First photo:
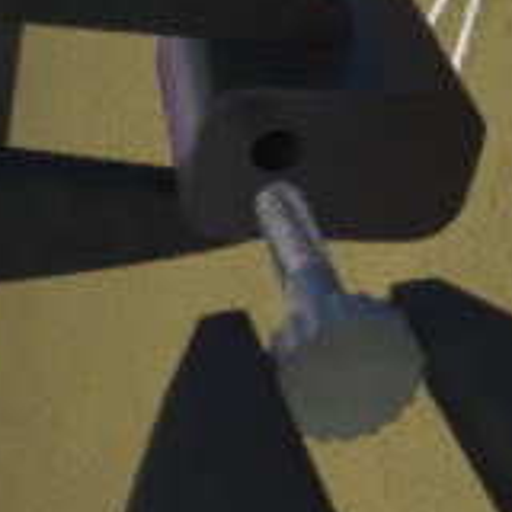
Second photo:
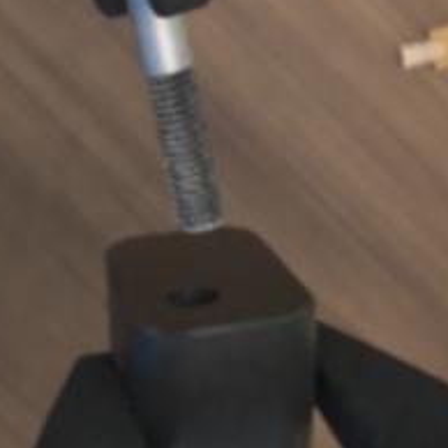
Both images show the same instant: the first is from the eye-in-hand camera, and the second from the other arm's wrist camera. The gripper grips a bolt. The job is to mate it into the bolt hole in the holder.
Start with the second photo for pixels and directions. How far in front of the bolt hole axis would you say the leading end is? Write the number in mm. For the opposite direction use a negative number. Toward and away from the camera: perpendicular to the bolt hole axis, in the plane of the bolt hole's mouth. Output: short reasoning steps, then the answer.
The second photo: leading end at [201, 222], bolt hole at [193, 296]
The first photo: leading end at [280, 204], bolt hole at [276, 151]
Let g be the gap along the axis, d the offset away from the second photo's camera, and s the offset to the right in the second photo
s ≈ 1.0 mm
In the second photo it looks 7.3 mm out along the axis: 0.93 g + 0.38 d = 7.3
In the first photo it looks -1.1 mm across the axis (right is positive): 0.8 d - 0.59 s = -1.1
Solving: g = 8.1 mm, d = -0.6 mm
=> 0.6
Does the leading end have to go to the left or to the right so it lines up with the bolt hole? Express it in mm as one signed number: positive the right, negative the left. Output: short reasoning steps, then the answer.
Leading end at [201, 222], bolt hole at [193, 296]
Gap along the axis ≈ 8.2 mm
Pushed straight in, it lands at [203, 298]
Its miss has a component of 10.1 px to the right
Scale that way ≈ 9.98 px/mm
Offset = 10.1 / 9.98 = 1.0 mm
=> -1.0
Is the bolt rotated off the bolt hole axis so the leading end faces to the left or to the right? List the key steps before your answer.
Leading end at [201, 222]
20 mm back along its center line: [159, 29]
If it were straight, that would be at [191, 22]
The difference has a component of 32.2 px to the left
At about 10.49 px/mm, that's 32.2 / 10.49 = 3.1 mm
Its tail end leans asin(3.1 / 20) = 9° that way, so its leading end points to the right
=> Right
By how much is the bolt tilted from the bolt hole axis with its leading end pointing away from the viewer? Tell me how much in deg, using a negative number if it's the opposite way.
3
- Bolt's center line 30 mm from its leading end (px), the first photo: [345, 372]
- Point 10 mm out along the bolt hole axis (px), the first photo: [293, 208]
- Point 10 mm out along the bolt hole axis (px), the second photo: [190, 204]
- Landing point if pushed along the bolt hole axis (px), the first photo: [266, 158]
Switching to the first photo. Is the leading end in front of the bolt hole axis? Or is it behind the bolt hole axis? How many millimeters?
Behind, 0.4 mm
